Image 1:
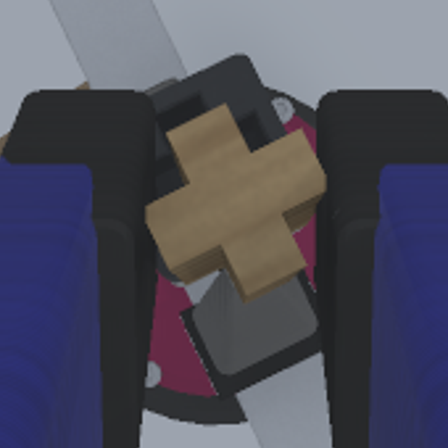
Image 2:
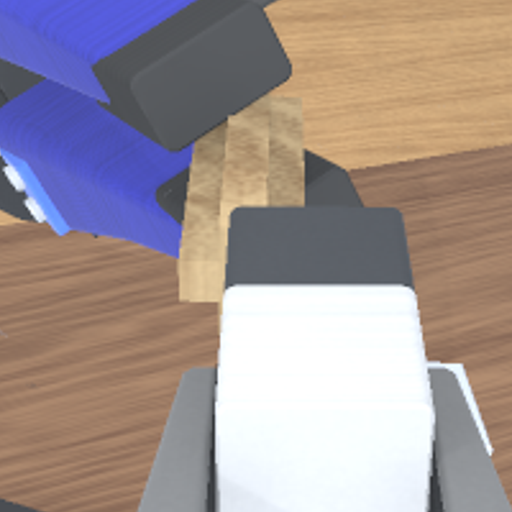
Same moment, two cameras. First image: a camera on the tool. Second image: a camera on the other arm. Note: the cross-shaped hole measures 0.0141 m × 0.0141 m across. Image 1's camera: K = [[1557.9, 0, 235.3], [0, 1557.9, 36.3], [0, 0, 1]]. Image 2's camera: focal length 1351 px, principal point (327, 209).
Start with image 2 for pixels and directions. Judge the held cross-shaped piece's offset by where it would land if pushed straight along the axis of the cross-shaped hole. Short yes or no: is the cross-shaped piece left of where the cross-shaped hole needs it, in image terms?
Yes
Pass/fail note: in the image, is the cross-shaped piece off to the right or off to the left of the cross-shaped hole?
Off to the left
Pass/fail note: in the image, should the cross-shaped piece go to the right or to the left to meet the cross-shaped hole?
To the right
